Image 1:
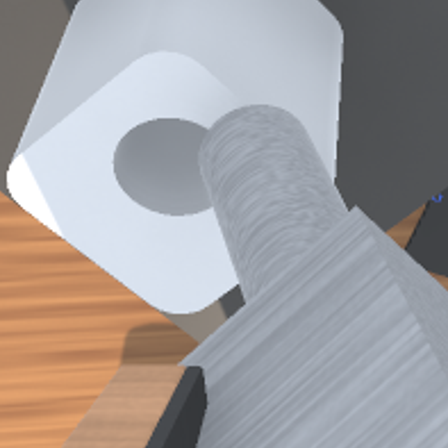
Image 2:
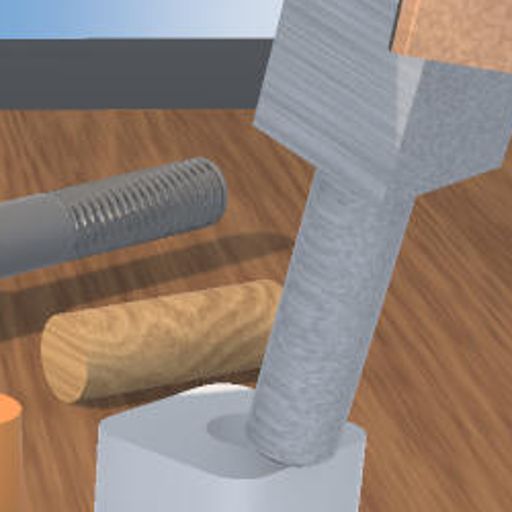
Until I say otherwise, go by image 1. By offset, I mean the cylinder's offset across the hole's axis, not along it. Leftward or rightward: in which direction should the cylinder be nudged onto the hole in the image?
Leftward

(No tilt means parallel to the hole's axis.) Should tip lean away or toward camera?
toward

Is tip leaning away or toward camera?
away

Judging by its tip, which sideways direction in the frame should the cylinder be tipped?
Right

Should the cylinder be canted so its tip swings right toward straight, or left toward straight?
Right

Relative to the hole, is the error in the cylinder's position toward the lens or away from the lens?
Toward the lens

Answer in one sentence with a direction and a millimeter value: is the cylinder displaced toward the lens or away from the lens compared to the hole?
It is displaced 6.3 mm toward the lens.

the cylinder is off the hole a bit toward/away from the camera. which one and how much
toward, 6.3 mm
